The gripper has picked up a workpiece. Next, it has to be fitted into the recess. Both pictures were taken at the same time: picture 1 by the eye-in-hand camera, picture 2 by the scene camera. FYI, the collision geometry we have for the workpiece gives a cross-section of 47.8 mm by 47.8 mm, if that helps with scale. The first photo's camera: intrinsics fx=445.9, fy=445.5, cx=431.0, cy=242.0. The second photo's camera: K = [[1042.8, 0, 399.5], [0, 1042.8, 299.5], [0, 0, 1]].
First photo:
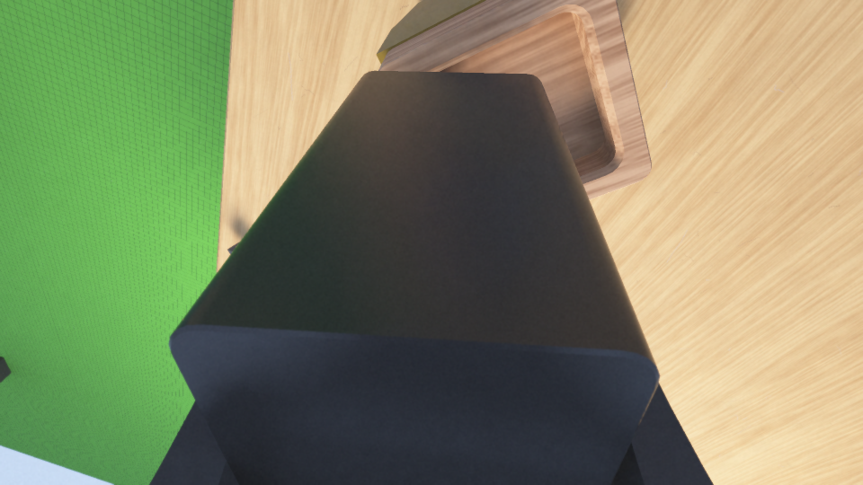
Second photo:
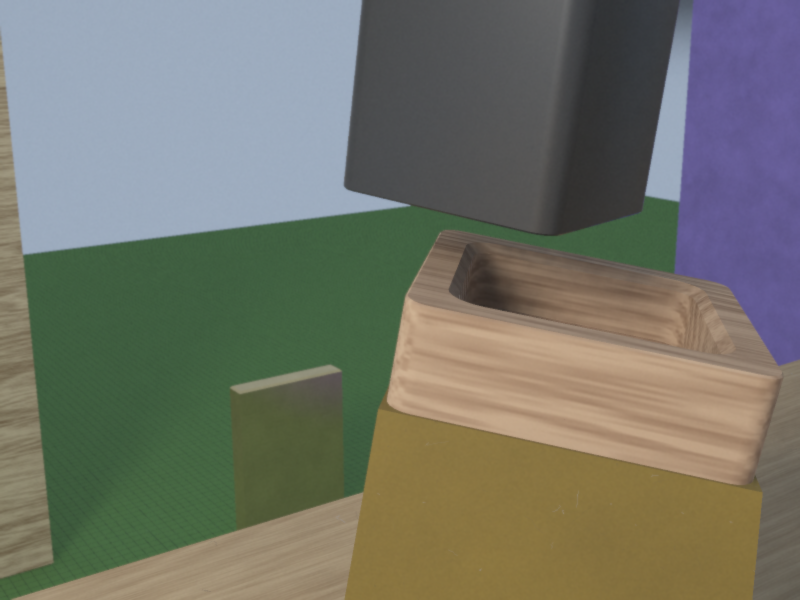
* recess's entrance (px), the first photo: (520, 127)
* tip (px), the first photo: (448, 158)
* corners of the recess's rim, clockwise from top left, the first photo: (411, 86), (580, 5), (621, 164), (475, 219)
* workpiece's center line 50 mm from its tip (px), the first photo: (435, 269)
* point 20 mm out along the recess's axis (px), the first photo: (531, 153)
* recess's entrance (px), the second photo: (587, 291)
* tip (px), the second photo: (496, 199)
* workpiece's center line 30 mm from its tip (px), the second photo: (517, 51)
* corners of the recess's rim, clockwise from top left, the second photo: (476, 242), (694, 285), (729, 354), (456, 298)
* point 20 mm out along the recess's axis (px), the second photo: (609, 195)
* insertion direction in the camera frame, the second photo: [-0.17, 0.94, 0.28]
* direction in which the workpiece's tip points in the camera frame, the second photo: [-0.11, 0.95, 0.27]
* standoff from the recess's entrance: 13.8 mm
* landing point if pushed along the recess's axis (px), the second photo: (483, 264)
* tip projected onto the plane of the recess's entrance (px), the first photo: (448, 140)
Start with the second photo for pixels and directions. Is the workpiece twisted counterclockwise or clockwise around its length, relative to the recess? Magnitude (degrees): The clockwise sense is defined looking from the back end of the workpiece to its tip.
clockwise, 25°
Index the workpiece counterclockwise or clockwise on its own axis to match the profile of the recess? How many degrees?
counterclockwise, 25°
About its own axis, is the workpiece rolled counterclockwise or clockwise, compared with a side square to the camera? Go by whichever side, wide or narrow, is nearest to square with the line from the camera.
clockwise
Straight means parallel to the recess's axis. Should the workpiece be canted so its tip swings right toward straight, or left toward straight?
Left
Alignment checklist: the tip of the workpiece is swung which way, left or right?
right
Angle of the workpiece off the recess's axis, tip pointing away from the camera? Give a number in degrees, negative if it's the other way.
0
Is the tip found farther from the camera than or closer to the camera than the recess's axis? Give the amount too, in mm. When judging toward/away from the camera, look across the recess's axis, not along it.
farther, 4.7 mm
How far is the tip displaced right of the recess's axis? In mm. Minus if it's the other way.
-21.9
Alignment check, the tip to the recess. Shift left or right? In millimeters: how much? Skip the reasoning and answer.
right, 21.9 mm
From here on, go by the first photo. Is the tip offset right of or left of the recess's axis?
left
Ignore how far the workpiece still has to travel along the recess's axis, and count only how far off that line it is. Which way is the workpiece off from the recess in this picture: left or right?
left
